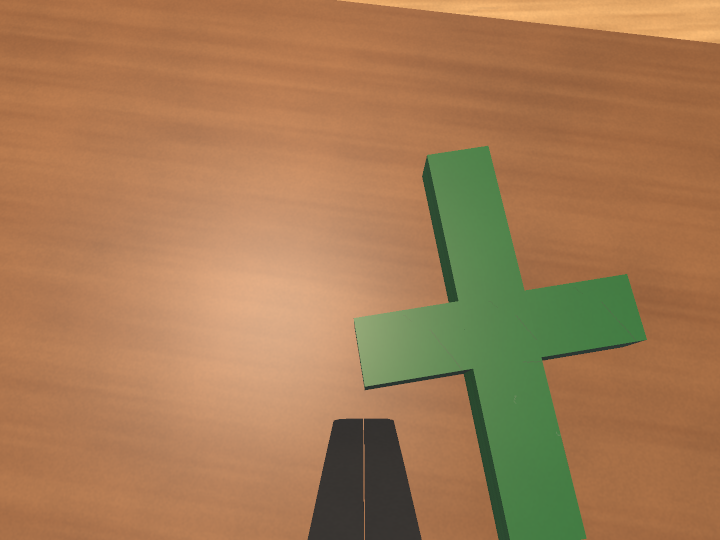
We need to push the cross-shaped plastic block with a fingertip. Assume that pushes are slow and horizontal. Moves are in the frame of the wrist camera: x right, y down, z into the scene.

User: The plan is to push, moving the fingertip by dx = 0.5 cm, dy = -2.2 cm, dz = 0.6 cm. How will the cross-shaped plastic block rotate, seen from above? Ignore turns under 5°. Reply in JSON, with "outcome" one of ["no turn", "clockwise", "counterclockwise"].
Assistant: {"outcome": "clockwise"}

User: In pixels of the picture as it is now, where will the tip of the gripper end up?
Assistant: (385, 329)

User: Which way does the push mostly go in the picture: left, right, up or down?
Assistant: up

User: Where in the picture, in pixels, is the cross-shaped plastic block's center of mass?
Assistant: (493, 333)

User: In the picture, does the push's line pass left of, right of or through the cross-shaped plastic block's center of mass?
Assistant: Left of it
